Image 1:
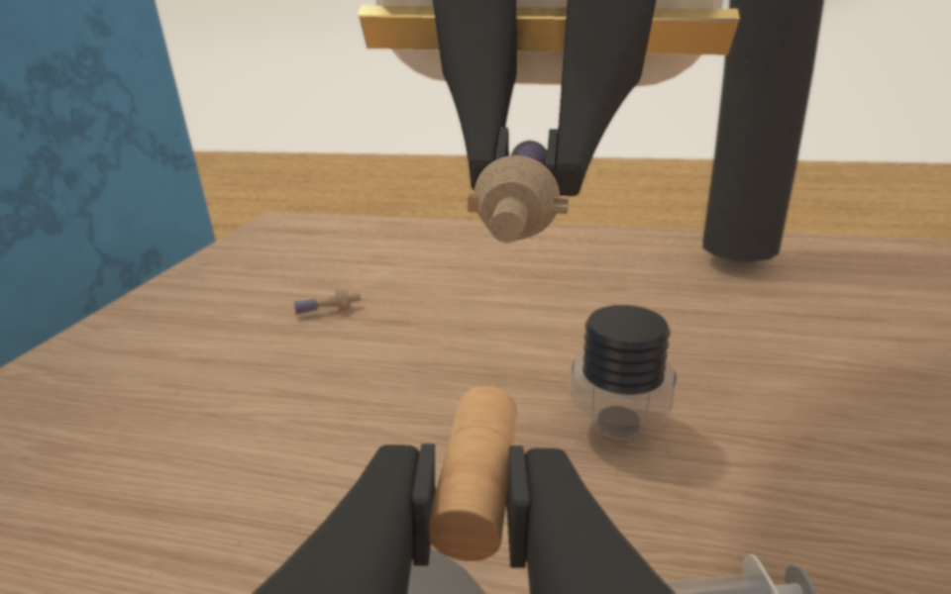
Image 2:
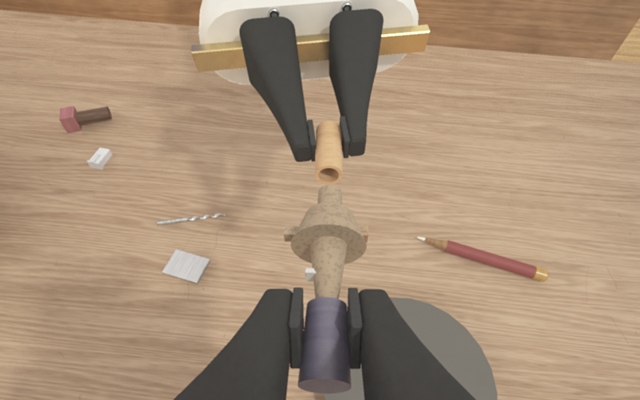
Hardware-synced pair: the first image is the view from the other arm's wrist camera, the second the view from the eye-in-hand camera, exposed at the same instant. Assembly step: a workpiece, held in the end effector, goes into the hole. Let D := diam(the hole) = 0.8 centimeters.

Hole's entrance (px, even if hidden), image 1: (487, 410)
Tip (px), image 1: (506, 227)
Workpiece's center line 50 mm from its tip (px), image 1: (528, 163)
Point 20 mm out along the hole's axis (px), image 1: (499, 348)
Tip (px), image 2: (330, 192)
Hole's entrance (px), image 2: (328, 175)
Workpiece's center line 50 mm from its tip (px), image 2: (325, 367)
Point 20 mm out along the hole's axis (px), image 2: (328, 215)
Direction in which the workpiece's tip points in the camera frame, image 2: [0.04, -0.78, 0.63]
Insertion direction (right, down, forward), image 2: [0.01, -0.76, 0.65]
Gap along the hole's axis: 30.1 mm
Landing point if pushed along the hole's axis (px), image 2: (329, 128)
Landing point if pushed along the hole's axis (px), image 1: (487, 299)
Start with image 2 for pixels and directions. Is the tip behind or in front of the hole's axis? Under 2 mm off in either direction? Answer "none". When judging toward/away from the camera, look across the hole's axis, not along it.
In front
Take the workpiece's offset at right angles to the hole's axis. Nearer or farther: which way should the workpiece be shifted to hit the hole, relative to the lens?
Farther
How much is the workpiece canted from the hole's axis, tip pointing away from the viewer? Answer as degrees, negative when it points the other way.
-2
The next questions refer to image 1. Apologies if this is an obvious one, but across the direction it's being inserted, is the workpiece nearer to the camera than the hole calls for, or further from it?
nearer
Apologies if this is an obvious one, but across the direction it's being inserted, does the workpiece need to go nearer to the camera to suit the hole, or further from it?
further
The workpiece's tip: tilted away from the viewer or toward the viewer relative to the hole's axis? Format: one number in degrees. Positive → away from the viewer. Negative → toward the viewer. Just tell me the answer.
-1
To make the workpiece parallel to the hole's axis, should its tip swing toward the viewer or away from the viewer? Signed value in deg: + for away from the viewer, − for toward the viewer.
1
